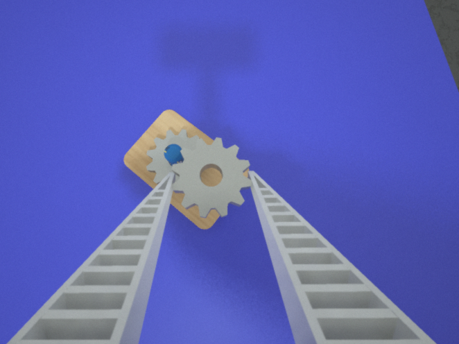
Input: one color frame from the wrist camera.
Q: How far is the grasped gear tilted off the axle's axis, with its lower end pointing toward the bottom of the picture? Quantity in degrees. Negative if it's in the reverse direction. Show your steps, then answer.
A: Lower end at [211, 178]
10 mm back along its center line: [211, 175]
If it were straight, that would be at [211, 176]
The difference has a component of 1.3 px toward the top of the picture
At about 1.66 px/mm, that's 1.3 / 1.66 = 0.8 mm
Its upper end leans asin(0.8 / 10) = 5° that way, so its lower end points toward the bottom of the picture
=> 5

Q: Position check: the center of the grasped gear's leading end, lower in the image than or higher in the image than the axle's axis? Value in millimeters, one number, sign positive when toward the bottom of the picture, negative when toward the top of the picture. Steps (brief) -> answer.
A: Lower end at [211, 178], axle at [172, 152]
Gap along the axis ≈ 8.0 mm
Pushed straight on, it lands at [211, 180]
Its miss has a component of 28.0 px toward the bottom of the picture
Scale that way ≈ 1.45 px/mm
Offset = 28.0 / 1.45 = 19.3 mm
=> 19.3
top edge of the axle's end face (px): [173, 145]
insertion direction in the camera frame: [0.03, 0.29, 0.96]
